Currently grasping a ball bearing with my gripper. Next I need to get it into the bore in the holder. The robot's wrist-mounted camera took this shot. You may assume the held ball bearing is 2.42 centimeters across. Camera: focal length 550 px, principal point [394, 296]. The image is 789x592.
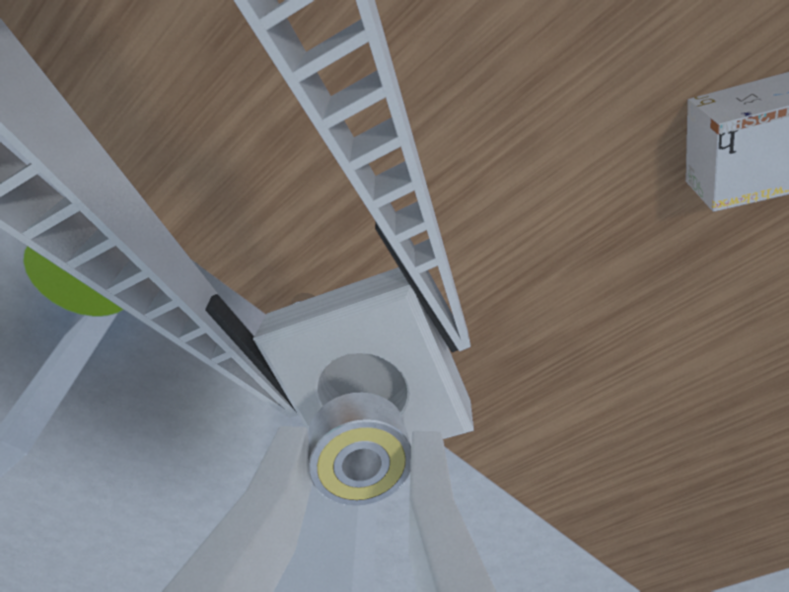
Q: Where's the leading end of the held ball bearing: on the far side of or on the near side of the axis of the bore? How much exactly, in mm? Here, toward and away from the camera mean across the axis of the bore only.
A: Far side, 1.9 mm
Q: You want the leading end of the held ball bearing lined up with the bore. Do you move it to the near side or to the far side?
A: Near side
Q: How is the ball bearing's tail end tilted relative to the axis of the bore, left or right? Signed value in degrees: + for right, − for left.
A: +12
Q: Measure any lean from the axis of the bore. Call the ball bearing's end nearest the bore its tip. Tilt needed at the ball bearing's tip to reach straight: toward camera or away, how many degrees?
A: Toward, 6°
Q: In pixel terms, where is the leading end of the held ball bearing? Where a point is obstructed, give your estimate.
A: [356, 434]
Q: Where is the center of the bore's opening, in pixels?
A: [362, 393]
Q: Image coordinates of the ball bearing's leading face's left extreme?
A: [308, 431]
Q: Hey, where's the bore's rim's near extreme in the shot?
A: [368, 355]
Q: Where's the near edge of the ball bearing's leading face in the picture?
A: [363, 392]
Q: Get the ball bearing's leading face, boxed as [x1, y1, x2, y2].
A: [307, 392, 404, 473]
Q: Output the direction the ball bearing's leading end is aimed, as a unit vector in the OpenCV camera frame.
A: [-0.16, -0.38, 0.91]
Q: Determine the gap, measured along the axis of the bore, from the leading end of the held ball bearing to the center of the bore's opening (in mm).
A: 14.4 mm
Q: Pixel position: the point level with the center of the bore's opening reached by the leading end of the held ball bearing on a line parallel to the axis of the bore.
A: [363, 398]
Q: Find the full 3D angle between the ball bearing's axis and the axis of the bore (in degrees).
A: 13 degrees
